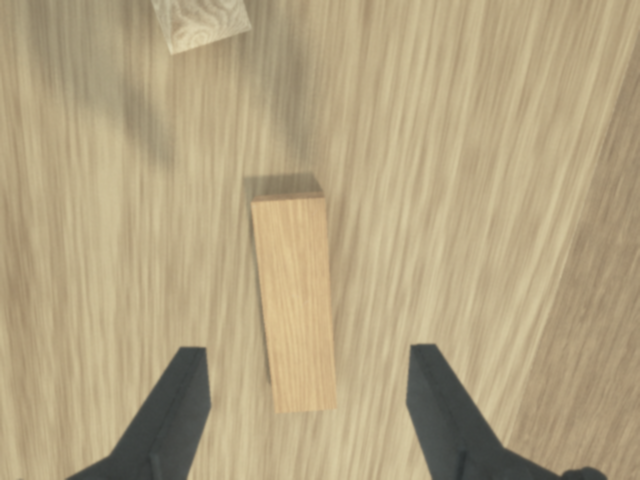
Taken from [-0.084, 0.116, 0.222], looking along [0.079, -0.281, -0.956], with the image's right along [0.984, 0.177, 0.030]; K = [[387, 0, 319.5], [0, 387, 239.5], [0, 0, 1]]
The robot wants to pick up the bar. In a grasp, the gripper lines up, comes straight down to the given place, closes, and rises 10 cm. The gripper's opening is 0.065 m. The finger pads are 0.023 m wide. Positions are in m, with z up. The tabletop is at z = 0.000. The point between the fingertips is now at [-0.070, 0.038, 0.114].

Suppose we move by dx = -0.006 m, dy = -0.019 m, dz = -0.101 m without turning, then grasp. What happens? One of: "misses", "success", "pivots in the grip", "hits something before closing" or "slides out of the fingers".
success

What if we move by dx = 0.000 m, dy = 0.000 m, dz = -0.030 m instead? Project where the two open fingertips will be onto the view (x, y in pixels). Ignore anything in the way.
[227, 329] and [389, 328]

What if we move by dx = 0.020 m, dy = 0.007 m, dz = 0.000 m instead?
[271, 367] and [469, 364]
